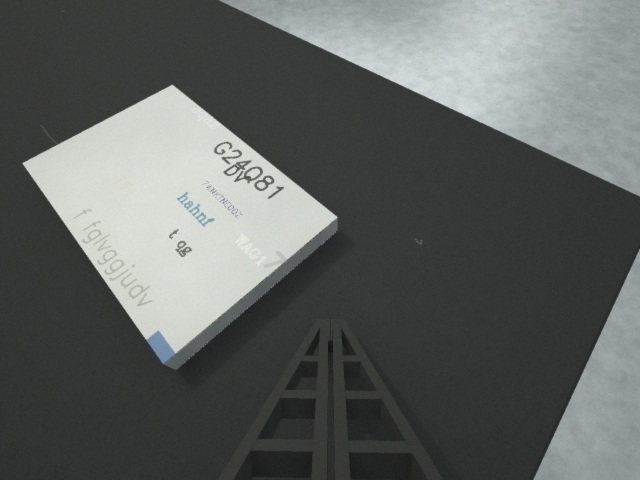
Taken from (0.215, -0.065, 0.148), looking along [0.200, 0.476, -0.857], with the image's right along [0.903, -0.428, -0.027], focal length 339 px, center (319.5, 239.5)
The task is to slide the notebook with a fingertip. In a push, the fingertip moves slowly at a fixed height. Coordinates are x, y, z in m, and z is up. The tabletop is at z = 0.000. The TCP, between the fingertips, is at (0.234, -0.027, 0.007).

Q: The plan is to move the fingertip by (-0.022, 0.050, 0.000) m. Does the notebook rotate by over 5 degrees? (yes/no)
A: no
